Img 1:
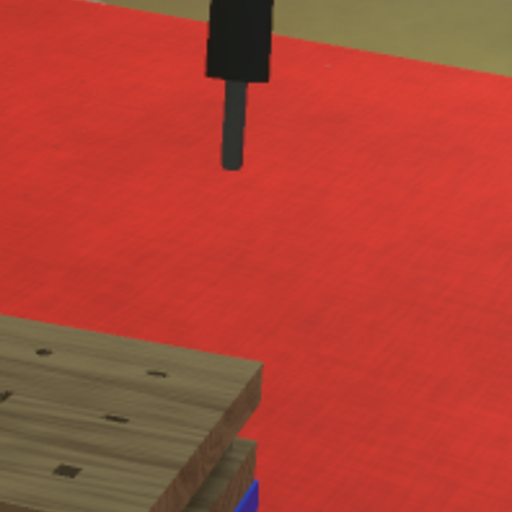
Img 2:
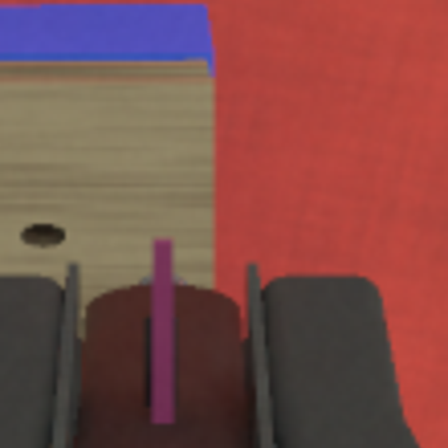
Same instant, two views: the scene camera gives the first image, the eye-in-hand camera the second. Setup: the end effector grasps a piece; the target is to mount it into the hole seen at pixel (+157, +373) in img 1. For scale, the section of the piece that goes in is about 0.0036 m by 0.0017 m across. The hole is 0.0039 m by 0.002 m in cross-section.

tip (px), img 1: (231, 169)
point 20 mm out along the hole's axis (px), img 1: (164, 259)
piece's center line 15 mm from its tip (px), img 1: (237, 76)
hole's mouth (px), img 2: (43, 235)
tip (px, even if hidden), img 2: (162, 282)
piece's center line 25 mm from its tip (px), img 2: (162, 333)
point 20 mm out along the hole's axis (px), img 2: (36, 274)
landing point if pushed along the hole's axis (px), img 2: (155, 212)
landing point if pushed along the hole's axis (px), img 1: (216, 380)

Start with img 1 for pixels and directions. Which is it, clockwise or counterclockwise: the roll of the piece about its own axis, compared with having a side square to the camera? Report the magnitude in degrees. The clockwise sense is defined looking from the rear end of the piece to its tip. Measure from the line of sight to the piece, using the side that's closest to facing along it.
Hard to tell from this view: probably between 22.0° clockwise and 31.0° counterclockwise. I'd look again from closer, or from another side.

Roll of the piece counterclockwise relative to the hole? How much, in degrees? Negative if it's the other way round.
0.0

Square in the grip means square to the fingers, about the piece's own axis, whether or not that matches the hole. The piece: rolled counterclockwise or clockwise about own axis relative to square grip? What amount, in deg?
0.0°

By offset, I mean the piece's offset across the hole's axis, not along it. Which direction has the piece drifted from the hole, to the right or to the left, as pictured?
It has drifted to the right.

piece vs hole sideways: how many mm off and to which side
10 mm, right

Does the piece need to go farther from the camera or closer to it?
Farther from the camera, by 1 mm.

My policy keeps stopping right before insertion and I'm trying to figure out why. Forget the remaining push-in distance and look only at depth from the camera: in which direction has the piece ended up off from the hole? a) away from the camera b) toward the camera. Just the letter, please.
b

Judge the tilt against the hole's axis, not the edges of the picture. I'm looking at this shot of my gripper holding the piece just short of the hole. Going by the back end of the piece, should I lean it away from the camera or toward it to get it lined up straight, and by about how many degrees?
Toward the camera, 2.4°

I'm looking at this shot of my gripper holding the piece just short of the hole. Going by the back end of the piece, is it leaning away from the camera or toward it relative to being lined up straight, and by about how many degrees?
Away from the camera, 2.4°

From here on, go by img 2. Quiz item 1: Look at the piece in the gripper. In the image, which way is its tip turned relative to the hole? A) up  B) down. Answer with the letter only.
B

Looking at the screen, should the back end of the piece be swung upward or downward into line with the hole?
downward
